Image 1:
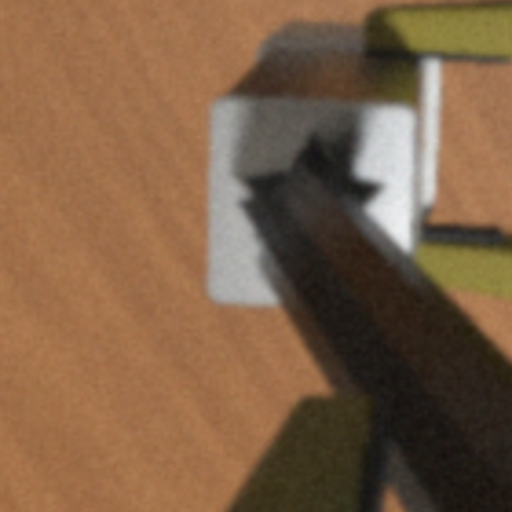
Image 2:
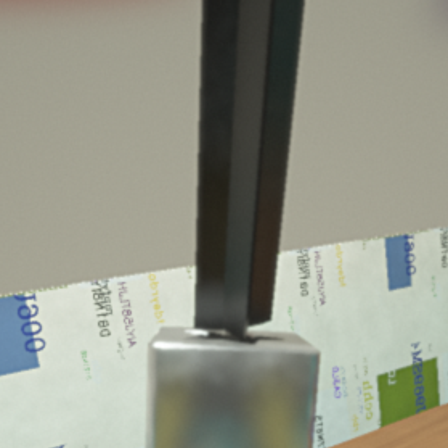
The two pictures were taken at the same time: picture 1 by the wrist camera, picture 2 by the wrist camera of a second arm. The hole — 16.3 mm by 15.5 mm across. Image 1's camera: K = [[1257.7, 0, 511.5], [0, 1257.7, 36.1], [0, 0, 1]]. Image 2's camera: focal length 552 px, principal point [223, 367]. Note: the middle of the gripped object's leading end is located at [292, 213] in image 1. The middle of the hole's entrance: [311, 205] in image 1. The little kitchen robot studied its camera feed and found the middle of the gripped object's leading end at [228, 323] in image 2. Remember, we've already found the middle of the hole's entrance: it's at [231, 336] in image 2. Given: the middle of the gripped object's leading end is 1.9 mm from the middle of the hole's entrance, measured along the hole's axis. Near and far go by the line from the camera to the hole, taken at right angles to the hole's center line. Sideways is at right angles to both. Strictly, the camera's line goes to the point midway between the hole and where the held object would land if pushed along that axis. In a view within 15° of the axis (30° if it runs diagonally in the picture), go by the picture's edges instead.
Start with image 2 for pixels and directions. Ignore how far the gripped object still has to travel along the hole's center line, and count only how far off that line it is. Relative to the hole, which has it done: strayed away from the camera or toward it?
away
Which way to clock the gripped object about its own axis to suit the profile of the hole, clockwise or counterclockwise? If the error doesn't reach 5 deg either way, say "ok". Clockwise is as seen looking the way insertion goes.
ok
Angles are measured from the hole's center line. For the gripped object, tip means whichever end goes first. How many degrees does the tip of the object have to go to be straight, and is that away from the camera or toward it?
20°, toward the camera
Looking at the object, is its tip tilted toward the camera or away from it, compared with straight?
away
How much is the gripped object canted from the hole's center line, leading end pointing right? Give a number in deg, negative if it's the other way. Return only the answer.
-1
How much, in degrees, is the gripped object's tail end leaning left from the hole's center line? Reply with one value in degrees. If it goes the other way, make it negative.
-1
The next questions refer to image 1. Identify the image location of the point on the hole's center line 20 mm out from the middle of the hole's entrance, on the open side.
[285, 261]
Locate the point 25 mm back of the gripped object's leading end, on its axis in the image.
[350, 288]
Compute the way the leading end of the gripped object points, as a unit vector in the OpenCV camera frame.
[-0.38, -0.15, 0.91]
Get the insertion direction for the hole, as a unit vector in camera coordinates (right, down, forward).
[-0.03, -0.14, 0.99]
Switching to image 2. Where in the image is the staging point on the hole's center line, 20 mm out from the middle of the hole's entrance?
[238, 204]
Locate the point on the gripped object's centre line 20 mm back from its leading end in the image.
[236, 195]
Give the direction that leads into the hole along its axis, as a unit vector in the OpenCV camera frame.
[-0.05, 0.98, 0.18]
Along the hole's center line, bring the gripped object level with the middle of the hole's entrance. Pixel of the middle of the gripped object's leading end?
[228, 335]
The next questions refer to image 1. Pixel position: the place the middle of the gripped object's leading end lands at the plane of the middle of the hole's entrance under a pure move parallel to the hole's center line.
[295, 209]
